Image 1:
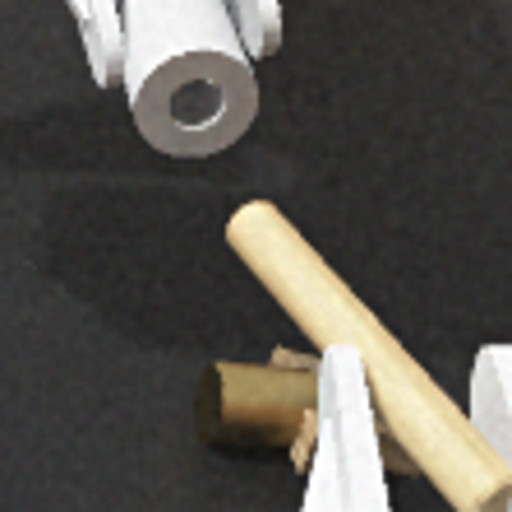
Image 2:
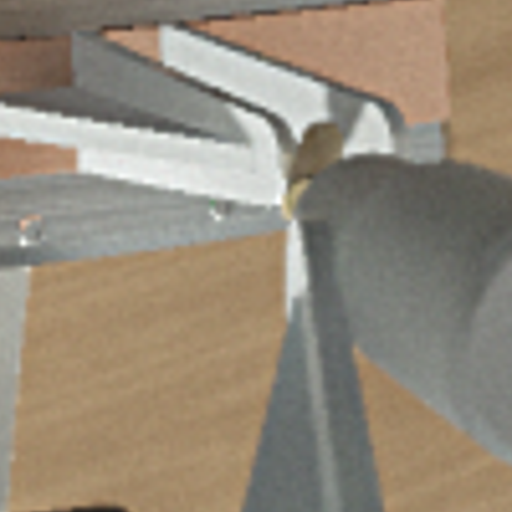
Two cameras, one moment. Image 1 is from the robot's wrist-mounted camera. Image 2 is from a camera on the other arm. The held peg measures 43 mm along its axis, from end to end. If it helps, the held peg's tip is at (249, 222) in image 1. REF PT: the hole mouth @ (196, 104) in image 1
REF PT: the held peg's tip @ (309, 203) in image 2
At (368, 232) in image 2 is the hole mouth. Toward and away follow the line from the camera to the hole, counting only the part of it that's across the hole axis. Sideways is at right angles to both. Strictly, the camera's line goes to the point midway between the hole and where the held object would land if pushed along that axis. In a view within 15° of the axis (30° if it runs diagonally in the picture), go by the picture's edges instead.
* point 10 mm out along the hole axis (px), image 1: (213, 153)
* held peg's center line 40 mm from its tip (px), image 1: (480, 485)
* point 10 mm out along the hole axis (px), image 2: (336, 216)
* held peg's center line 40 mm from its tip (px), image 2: (321, 144)
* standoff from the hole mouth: 23.9 mm
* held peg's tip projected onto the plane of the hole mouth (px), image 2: (380, 241)
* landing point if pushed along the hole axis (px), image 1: (206, 97)
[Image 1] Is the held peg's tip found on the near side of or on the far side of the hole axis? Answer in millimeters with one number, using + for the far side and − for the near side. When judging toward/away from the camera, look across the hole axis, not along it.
-0.6
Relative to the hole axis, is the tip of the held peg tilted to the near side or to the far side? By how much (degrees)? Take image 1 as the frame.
near side, 7°
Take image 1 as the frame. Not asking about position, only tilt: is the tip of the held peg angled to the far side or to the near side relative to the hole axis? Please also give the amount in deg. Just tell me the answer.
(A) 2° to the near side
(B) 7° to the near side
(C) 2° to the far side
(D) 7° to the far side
B
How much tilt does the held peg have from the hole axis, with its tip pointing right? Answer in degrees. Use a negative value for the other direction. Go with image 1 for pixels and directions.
-16
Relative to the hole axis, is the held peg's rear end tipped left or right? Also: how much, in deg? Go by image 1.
right, 16°
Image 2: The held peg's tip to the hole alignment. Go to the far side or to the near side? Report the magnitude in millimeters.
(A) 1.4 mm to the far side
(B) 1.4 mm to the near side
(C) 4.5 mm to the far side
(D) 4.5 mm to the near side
B
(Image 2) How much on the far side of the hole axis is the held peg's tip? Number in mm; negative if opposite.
+1.4
